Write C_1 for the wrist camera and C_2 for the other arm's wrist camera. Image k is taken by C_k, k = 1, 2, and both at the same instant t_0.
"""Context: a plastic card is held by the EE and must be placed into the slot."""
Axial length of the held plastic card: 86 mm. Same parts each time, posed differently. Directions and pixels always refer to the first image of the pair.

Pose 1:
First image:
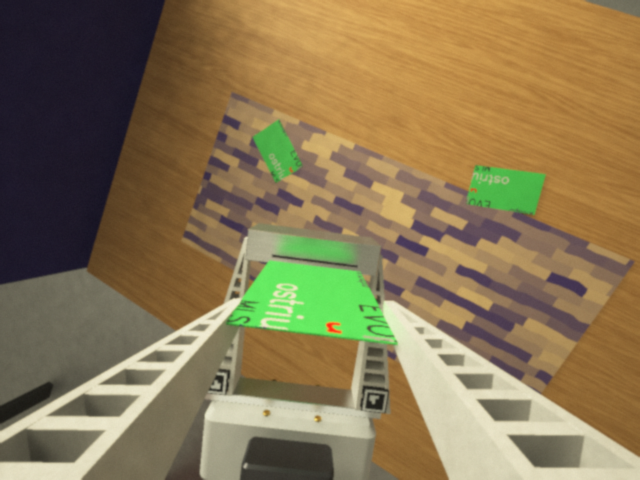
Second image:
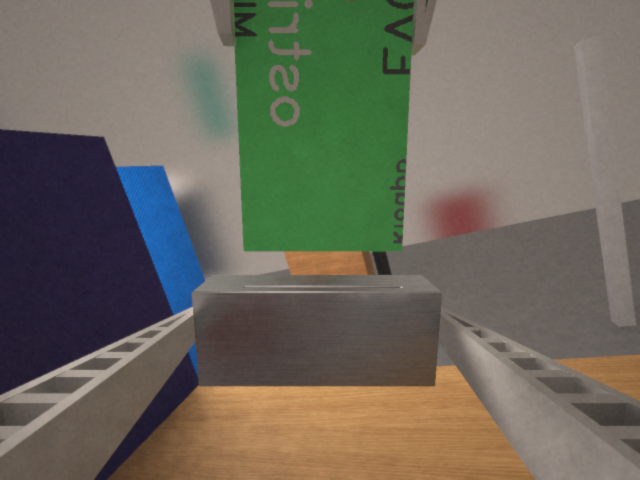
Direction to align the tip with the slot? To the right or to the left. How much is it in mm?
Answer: 0.0 mm

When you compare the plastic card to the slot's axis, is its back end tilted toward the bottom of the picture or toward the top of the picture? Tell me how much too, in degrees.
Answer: 0°

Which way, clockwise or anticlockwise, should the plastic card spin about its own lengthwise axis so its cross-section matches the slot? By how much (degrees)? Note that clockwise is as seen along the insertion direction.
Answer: 0°

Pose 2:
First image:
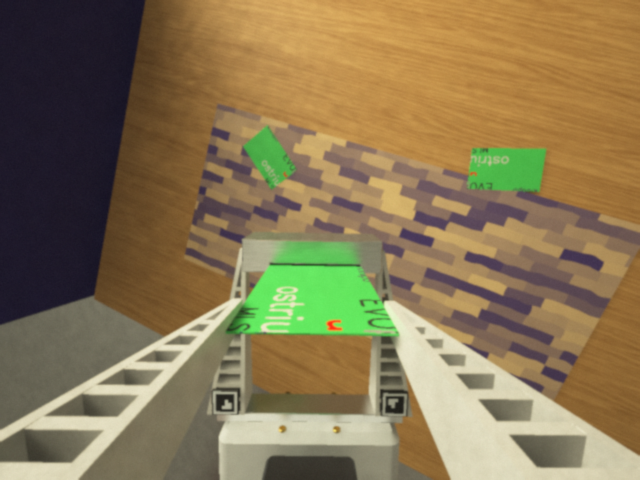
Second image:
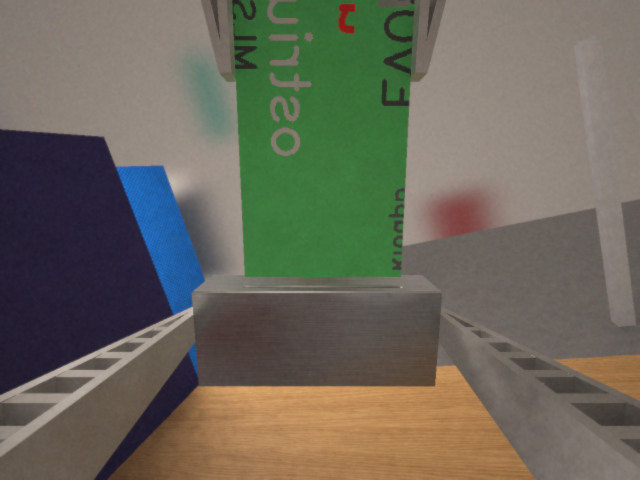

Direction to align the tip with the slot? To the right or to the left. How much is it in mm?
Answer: 0.0 mm

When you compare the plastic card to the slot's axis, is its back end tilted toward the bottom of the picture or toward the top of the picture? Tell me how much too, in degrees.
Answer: 0°

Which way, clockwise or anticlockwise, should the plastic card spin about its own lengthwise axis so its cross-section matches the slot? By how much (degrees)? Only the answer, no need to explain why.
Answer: 0°

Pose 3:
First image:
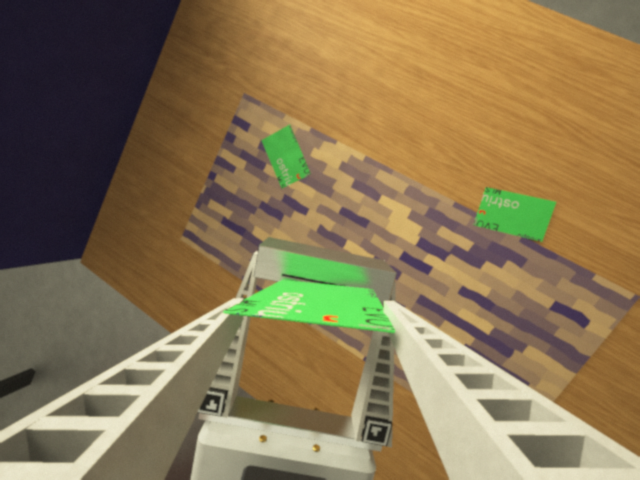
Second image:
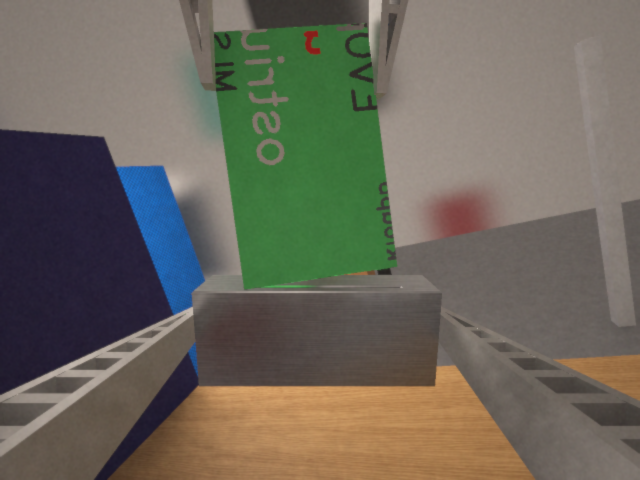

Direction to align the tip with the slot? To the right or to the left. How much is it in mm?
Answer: 0.0 mm

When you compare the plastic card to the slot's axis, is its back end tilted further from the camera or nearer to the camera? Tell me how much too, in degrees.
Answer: 10° nearer

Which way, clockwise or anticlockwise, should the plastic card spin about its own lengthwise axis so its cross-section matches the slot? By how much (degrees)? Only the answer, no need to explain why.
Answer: 7° clockwise
